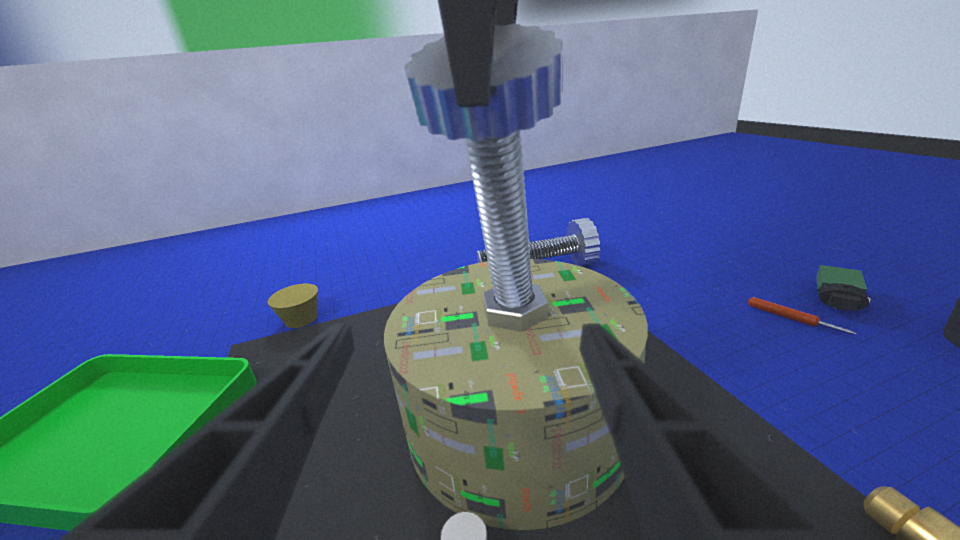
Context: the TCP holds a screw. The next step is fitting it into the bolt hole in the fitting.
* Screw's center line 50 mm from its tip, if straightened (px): [508, 198]
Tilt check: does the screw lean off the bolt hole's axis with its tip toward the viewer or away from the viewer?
Away
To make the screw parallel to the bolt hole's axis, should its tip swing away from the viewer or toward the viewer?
Toward
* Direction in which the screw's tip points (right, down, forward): [0.14, 0.66, 0.73]
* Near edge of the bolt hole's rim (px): [515, 307]
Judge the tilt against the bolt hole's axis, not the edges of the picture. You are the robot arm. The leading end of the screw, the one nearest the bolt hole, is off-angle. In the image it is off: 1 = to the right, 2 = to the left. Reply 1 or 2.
1
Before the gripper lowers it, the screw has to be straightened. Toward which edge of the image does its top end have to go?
Right
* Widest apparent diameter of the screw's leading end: 35 px
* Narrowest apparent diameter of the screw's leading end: 27 px
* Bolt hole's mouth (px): [514, 296]
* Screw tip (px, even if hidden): [513, 293]
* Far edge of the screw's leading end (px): [512, 280]
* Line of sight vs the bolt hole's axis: 59°
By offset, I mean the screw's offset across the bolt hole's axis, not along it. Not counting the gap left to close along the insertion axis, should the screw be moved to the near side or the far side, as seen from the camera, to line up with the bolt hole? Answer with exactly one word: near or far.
far
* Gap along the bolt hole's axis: 3.8 mm
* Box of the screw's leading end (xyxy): [496, 280, 531, 307]
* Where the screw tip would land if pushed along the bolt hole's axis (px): [514, 299]
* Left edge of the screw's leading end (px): [496, 294]
